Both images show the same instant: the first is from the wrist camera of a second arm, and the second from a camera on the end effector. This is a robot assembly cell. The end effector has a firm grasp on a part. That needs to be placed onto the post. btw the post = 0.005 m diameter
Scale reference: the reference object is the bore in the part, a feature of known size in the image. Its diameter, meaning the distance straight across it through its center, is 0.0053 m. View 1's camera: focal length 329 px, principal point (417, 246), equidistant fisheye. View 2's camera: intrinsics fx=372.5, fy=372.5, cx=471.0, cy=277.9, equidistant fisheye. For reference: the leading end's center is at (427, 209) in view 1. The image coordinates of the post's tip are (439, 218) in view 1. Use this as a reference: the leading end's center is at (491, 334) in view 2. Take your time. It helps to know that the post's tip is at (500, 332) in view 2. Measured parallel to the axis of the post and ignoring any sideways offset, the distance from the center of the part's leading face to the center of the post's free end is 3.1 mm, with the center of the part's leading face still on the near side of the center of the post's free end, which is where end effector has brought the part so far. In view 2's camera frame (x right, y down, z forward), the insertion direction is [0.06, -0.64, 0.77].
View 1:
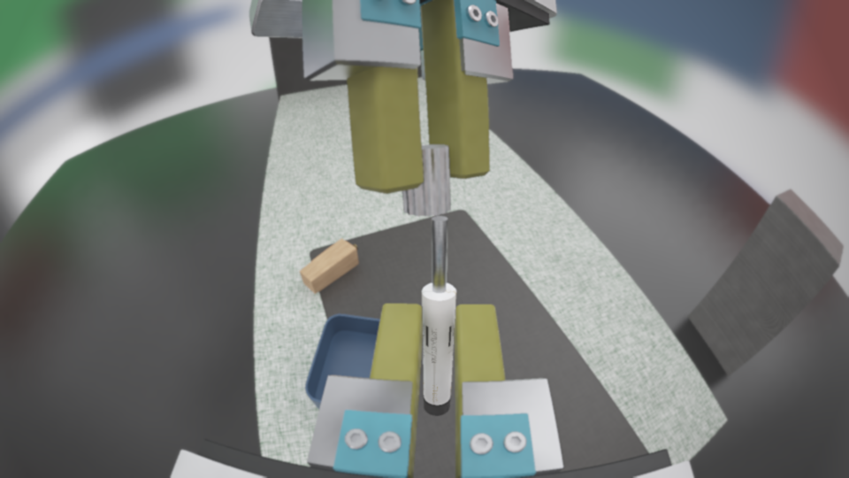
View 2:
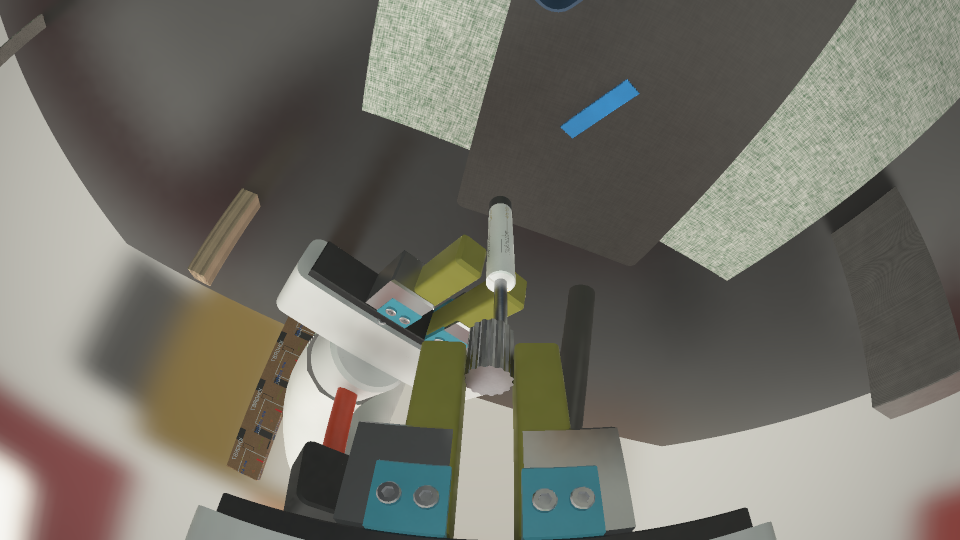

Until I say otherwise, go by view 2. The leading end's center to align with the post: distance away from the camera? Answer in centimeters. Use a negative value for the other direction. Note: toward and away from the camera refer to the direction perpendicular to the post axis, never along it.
0.24

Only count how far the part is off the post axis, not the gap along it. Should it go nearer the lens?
No
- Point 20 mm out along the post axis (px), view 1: (439, 154)
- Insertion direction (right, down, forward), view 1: [0.02, 0.92, 0.40]
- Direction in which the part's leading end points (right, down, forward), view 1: [0.06, 0.92, 0.38]
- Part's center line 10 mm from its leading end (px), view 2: (490, 357)
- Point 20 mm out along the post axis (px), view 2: (499, 381)
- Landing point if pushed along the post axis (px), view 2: (491, 327)
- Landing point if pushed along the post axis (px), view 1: (427, 218)
